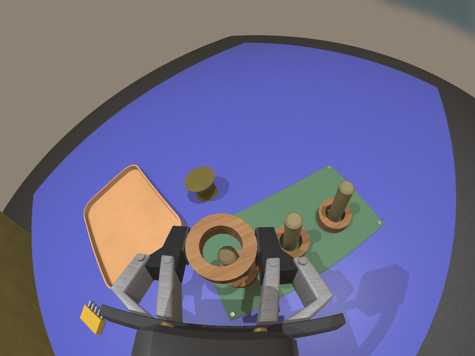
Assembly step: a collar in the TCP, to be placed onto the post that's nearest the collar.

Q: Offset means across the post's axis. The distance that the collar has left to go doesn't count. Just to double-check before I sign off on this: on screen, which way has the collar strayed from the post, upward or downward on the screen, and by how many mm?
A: Downward, 8.5 mm
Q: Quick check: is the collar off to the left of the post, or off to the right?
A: It's off to the right.
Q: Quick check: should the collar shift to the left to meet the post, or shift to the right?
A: It should shift to the left.
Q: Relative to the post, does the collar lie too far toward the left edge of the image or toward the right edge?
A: It lies too far toward the right edge.
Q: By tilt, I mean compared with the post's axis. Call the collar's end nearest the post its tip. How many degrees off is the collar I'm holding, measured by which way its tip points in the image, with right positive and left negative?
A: -11°
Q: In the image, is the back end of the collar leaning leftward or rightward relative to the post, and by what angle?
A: Rightward, 11°
